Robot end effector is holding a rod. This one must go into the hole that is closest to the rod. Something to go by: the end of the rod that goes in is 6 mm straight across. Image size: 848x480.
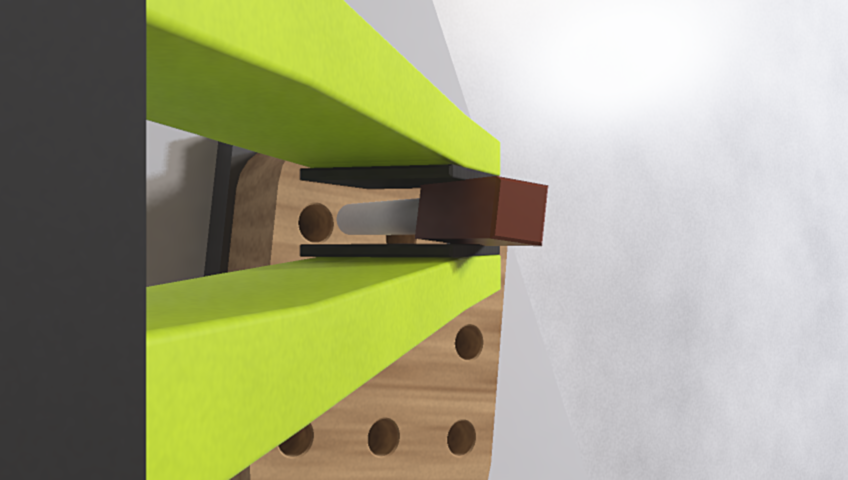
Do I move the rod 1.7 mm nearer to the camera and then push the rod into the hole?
No. That move goes the wrong way. Tilt the rod's rear end 10 degrees further from the camera, pivoting on its tip. Move the rod 1.7 mm further from the camera. Then slide it straight in.

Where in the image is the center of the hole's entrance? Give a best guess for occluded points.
[315, 223]

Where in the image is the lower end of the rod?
[350, 219]

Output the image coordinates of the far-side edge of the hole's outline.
[332, 222]

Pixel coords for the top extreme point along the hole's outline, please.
[314, 204]

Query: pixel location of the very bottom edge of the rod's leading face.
[351, 232]

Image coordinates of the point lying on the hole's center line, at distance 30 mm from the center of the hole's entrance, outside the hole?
[401, 216]

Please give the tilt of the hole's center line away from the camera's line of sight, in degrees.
31 degrees

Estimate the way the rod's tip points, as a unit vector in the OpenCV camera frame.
[-0.46, 0.00, 0.89]

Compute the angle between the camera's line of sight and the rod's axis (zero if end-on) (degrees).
23 degrees

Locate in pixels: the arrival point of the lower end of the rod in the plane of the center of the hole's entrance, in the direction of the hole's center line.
[308, 223]
